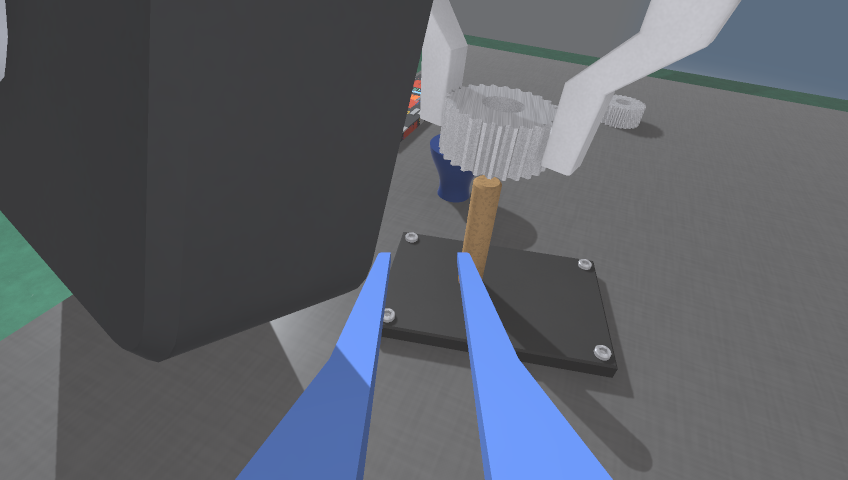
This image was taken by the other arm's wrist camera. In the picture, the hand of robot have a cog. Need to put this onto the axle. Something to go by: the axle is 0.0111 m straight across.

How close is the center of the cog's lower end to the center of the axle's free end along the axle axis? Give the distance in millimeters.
16 mm

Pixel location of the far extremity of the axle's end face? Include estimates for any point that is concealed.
[489, 175]

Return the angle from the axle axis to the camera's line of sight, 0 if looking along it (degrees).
60

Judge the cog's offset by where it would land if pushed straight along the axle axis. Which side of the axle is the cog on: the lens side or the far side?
the lens side

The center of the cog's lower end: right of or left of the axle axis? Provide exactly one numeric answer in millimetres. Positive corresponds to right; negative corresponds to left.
0

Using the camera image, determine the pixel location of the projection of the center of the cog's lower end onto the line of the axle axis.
[495, 142]

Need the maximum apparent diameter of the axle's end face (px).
24

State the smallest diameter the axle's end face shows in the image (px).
12

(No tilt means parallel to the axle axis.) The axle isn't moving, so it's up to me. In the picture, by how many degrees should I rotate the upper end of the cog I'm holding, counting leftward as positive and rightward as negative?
2°

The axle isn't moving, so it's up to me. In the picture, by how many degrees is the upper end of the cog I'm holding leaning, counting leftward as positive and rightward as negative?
-2°

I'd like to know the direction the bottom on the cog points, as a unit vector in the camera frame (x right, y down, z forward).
[-0.10, 0.78, 0.62]

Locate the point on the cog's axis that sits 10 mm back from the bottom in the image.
[498, 125]

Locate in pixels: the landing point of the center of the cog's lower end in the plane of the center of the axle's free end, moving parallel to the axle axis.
[485, 192]

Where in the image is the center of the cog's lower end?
[492, 152]

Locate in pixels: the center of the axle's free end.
[488, 180]
